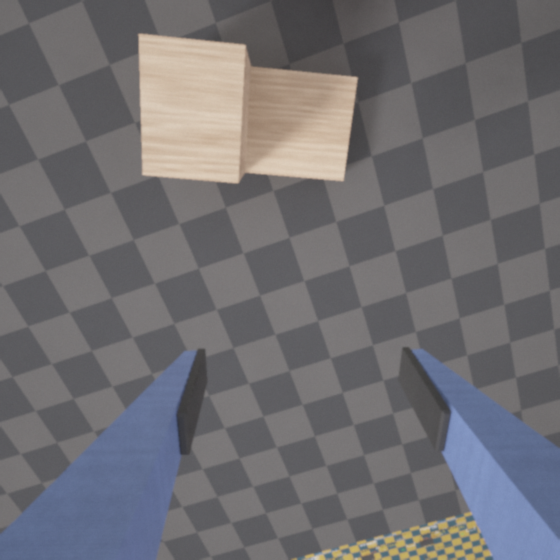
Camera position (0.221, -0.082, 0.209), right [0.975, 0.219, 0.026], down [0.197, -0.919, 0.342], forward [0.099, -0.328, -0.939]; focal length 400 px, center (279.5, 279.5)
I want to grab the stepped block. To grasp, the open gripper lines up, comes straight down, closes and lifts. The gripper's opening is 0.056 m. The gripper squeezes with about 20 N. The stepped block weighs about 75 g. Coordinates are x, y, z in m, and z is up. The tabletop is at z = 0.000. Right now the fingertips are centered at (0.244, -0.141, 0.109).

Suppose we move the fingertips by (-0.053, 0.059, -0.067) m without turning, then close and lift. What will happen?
It's held firmly, and lifts cleanly.

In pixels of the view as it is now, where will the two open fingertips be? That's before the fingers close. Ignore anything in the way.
(120, 114) and (266, 116)

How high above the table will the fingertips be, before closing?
0.042 m

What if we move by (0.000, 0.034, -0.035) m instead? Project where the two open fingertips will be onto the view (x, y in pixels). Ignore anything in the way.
(237, 224) and (400, 224)

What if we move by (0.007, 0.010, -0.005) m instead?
(238, 330) and (427, 329)
